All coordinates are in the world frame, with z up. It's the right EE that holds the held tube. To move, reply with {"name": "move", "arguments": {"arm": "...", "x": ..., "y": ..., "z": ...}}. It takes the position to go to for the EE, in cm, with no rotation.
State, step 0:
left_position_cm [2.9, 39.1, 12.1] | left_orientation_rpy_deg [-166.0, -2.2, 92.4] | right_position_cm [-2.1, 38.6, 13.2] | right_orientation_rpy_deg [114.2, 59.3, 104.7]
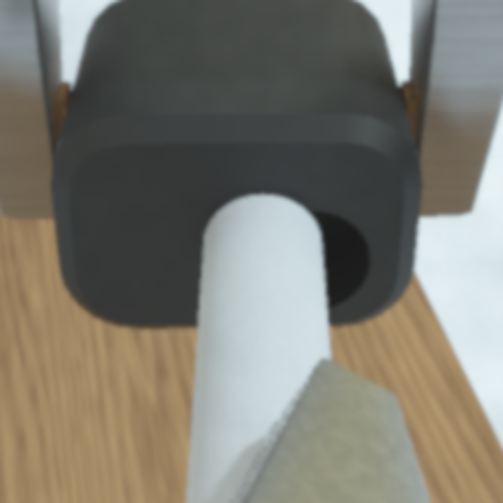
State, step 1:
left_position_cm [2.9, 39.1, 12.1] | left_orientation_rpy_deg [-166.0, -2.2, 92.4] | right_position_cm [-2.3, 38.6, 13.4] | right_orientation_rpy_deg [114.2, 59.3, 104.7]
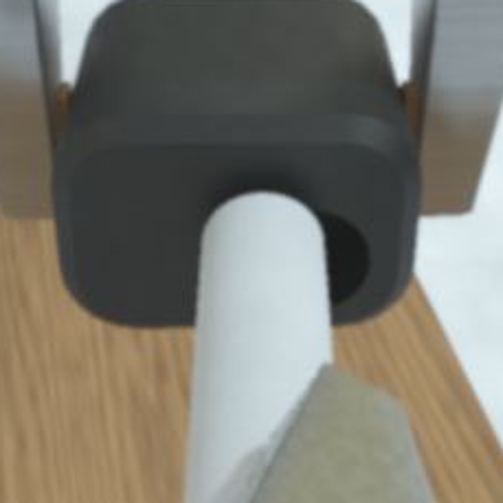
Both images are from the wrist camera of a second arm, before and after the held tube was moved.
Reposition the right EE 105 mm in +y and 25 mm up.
{"name": "move", "arguments": {"arm": "right", "x": -2.3, "y": 49.1, "z": 15.9}}

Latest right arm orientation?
[114.2, 59.3, 104.7]
